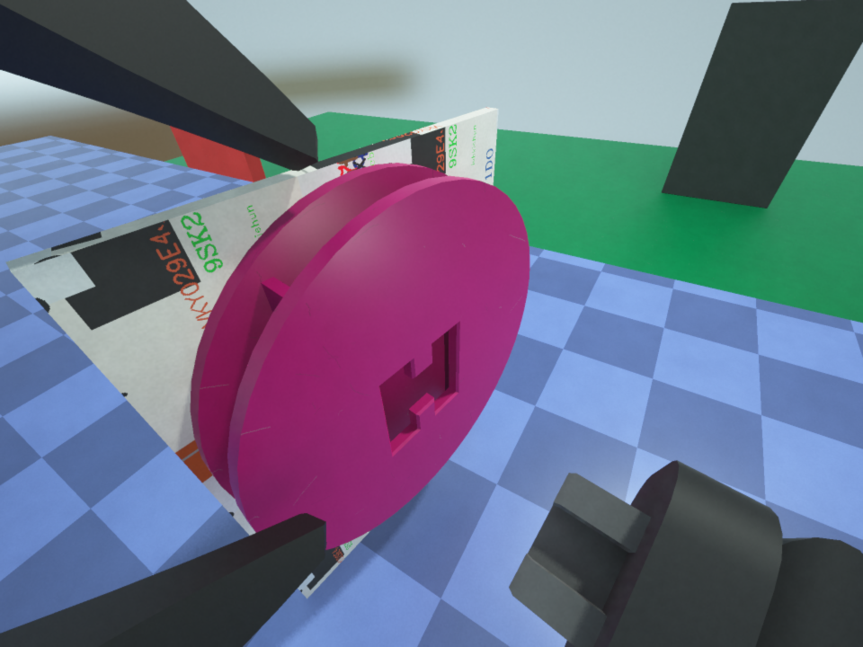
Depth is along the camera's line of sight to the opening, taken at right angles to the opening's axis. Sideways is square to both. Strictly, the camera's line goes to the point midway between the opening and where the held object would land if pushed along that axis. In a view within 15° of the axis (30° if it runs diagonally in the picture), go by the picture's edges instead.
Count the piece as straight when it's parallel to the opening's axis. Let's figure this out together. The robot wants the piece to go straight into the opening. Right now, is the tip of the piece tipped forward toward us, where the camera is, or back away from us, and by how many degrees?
Forward toward us, 2 degrees.
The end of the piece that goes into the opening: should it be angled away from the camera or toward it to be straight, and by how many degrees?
Away from the camera, 2°
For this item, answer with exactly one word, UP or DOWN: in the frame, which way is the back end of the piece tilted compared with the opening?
UP
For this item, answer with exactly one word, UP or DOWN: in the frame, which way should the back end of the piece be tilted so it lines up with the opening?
DOWN
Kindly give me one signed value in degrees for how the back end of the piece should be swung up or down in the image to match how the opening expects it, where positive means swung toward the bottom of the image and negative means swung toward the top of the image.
+2°
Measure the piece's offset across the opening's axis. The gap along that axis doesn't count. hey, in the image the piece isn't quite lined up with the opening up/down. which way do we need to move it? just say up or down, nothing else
up
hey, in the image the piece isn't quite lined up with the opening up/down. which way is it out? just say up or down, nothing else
down
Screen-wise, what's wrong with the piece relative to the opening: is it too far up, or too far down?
It's too far down on the screen.
